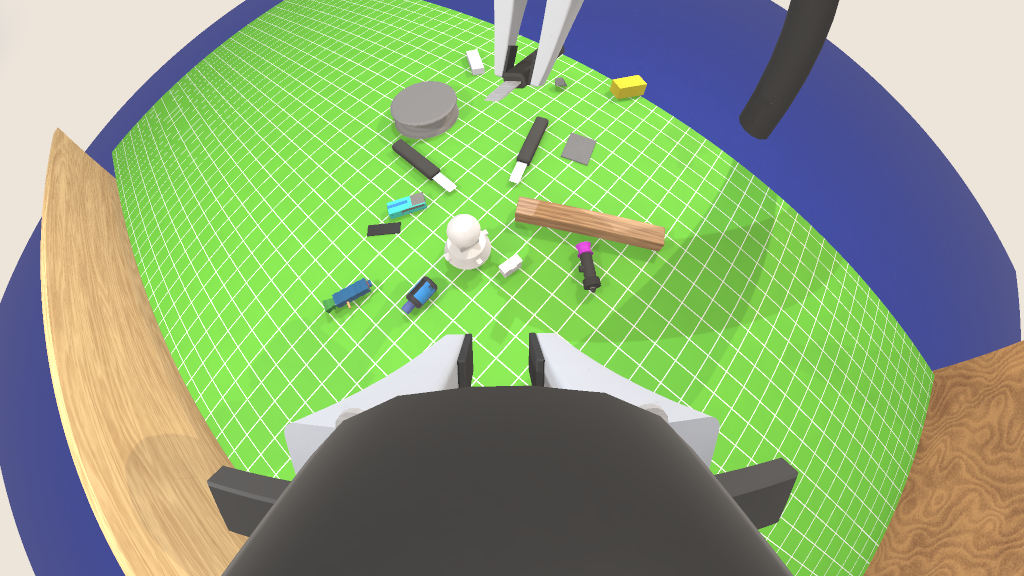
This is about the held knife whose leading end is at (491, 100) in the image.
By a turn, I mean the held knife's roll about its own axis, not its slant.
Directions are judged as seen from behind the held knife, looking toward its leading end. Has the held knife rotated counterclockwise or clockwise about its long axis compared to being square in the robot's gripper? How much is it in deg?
14° clockwise
